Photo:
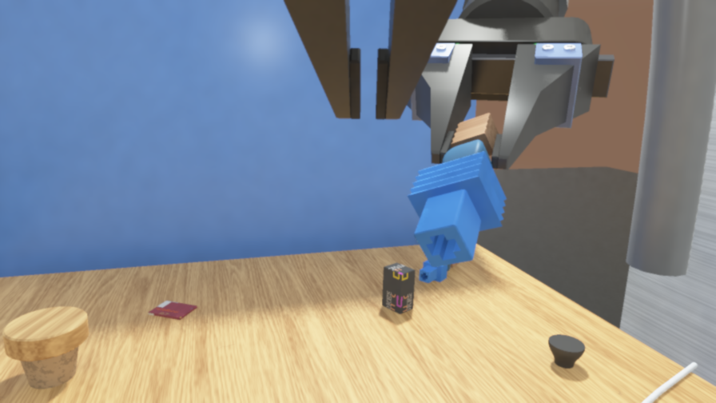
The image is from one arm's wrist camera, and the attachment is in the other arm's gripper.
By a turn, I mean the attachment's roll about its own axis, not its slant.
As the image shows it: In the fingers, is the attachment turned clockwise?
No

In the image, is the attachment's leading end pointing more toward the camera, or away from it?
Toward

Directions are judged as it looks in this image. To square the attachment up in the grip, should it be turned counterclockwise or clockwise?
Clockwise

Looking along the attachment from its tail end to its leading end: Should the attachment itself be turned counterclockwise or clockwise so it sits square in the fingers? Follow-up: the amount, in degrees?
Counterclockwise, 24°

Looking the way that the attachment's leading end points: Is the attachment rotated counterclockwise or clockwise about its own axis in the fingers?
Clockwise
